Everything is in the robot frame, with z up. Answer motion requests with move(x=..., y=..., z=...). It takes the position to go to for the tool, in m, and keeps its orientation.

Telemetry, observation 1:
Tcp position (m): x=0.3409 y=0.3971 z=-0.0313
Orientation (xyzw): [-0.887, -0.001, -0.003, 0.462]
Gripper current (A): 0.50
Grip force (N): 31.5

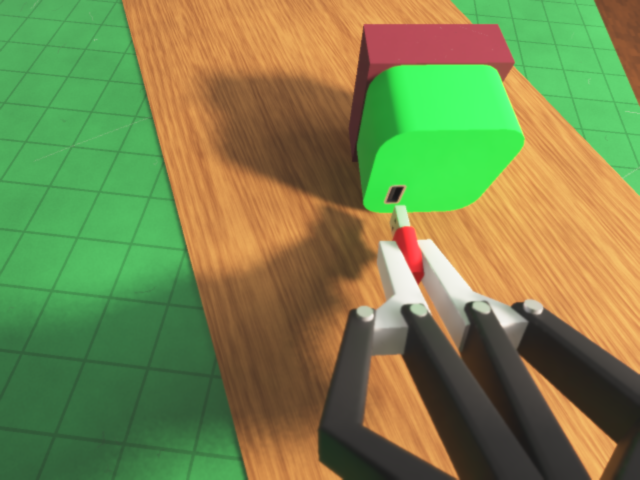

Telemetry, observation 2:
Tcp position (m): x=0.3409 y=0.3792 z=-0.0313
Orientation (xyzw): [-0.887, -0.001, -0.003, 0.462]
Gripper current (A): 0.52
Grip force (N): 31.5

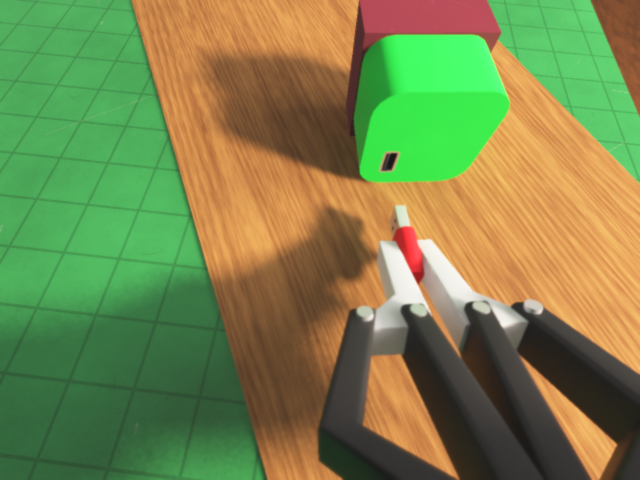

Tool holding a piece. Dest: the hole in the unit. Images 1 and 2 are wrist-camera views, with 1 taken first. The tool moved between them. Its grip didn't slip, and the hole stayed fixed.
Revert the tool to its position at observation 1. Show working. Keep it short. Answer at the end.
Now at x=0.3409 y=0.3792 z=-0.0313
Move by x=0.0000 y=0.0179 z=0.0000
x: 0.3409 + 0.0000 = 0.3409
y: 0.3792 + 0.0179 = 0.3971
z: -0.0313 + 0.0000 = -0.0313
=> move(x=0.3409, y=0.3971, z=-0.0313)
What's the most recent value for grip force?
31.5 N
